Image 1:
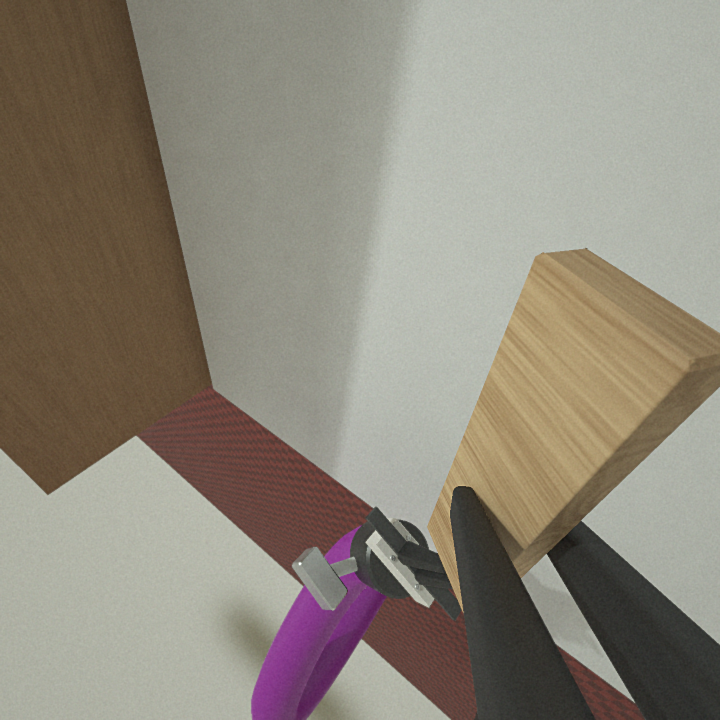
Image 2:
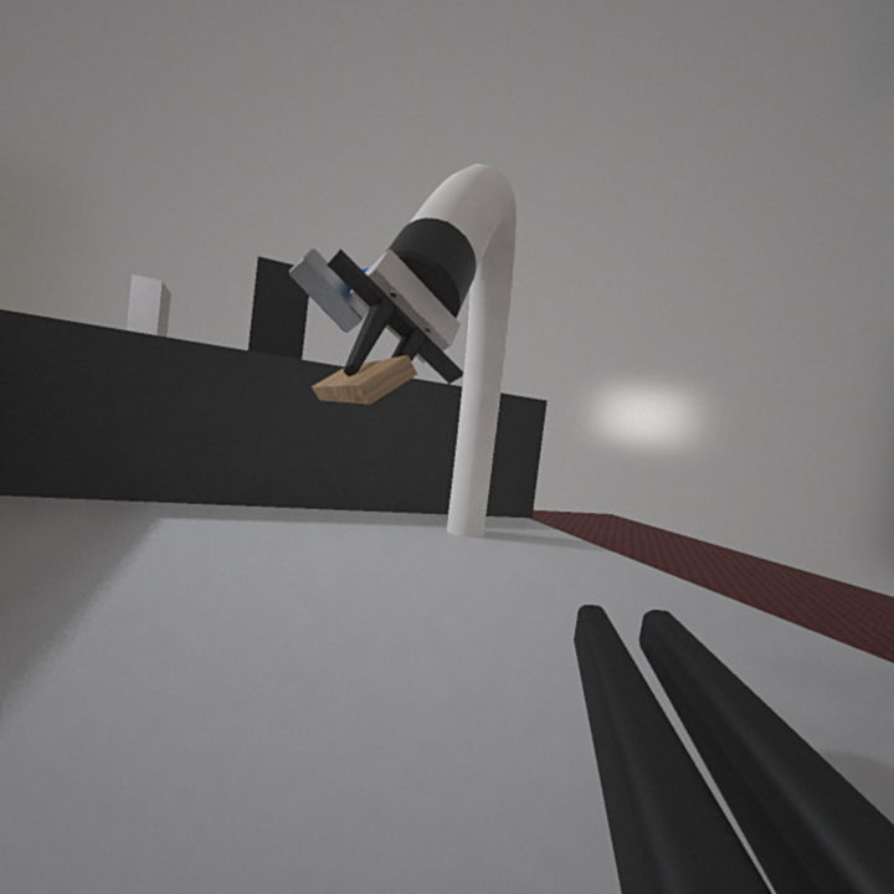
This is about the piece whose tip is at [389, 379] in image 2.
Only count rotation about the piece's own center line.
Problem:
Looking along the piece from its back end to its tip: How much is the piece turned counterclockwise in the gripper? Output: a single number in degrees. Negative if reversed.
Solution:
19.8
